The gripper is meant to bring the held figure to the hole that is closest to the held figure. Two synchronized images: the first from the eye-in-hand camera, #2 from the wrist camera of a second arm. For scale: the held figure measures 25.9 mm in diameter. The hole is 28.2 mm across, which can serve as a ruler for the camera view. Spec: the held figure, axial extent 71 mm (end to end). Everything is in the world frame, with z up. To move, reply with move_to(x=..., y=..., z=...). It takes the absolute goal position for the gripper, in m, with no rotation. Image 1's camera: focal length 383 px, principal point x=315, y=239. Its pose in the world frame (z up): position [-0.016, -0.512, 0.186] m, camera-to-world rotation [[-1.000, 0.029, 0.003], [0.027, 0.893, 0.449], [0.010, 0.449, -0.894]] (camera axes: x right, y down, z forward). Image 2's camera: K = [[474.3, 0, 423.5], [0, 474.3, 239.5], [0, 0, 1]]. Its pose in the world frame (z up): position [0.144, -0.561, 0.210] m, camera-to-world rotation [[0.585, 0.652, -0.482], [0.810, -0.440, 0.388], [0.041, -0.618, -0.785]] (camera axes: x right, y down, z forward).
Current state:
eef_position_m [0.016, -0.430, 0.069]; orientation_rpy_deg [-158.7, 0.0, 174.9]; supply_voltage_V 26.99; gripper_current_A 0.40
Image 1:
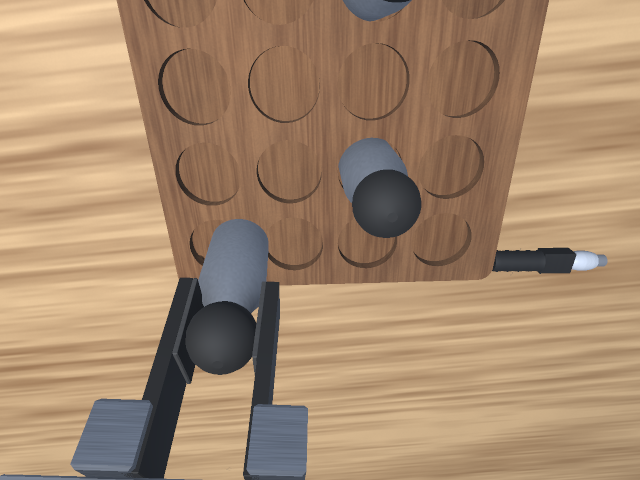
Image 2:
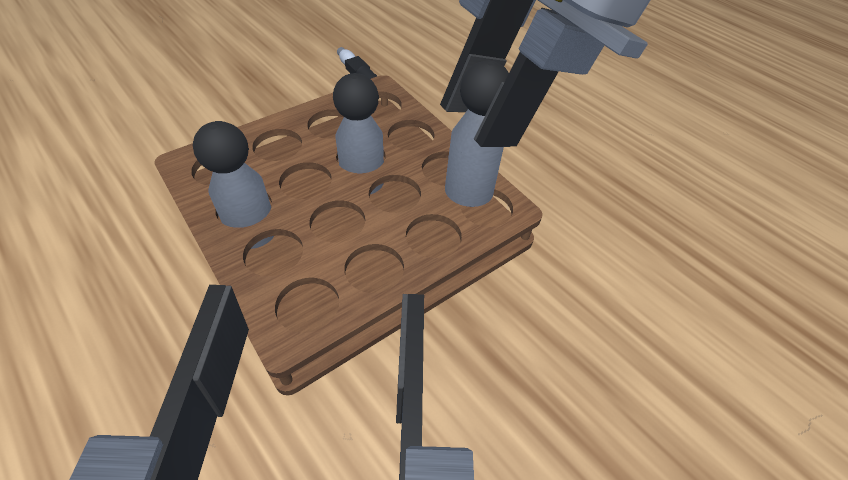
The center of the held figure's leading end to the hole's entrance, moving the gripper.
move_to(x=0.027, y=-0.426, z=0.065)
